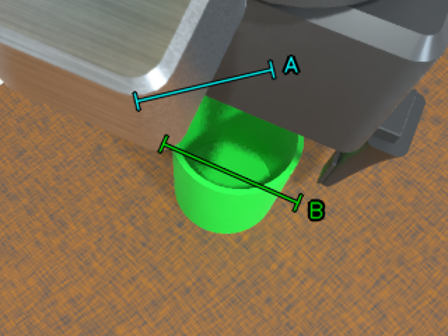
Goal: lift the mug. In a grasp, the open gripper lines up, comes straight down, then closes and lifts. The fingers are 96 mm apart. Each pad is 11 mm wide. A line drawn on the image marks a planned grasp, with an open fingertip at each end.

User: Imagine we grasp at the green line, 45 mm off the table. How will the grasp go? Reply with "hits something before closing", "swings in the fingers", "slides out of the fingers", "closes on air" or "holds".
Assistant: holds
